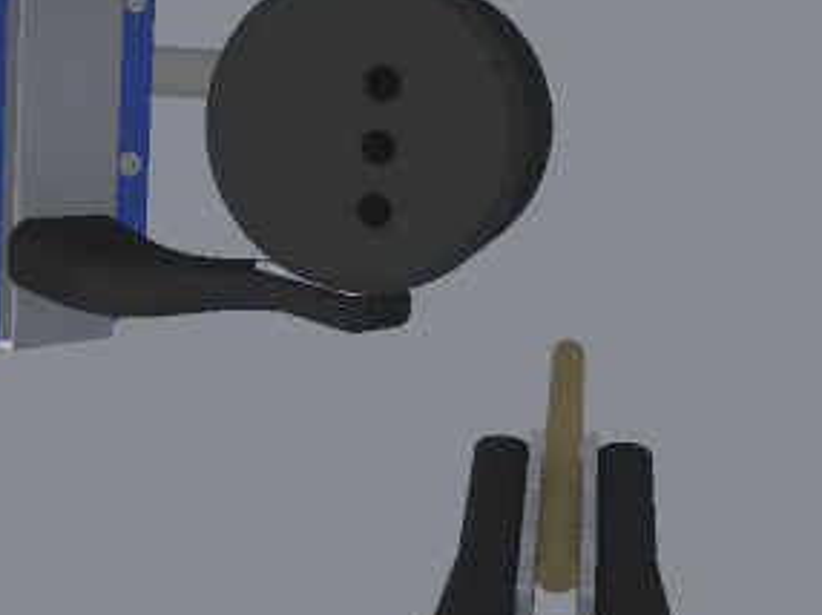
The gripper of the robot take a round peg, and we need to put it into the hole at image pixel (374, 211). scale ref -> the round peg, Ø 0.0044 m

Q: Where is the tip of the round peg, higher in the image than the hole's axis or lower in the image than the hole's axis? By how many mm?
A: Lower, 18.9 mm
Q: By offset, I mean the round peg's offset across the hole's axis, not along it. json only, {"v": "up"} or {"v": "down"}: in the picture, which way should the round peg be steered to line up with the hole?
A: {"v": "up"}
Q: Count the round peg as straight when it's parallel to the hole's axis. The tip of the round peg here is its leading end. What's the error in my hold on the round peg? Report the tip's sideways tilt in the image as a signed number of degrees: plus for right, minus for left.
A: -5°
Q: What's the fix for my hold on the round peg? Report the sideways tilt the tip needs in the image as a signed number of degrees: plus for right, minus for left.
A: 5°
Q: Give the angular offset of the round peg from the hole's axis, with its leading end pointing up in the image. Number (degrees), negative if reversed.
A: 12
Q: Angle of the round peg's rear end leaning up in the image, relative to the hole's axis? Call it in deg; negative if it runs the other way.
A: -12
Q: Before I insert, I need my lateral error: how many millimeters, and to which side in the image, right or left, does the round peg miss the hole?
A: 26.7 mm, right
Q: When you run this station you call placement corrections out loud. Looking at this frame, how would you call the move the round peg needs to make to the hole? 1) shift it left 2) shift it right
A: 1
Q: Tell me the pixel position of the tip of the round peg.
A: (568, 354)
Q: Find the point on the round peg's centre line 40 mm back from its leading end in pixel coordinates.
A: (559, 526)
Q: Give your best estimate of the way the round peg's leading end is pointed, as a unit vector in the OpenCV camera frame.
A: [0.03, -0.31, 0.95]
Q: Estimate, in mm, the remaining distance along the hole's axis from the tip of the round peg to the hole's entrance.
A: 0.7 mm
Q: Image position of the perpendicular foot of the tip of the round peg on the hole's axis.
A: (372, 211)
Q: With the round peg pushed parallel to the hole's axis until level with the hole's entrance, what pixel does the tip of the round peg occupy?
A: (569, 353)
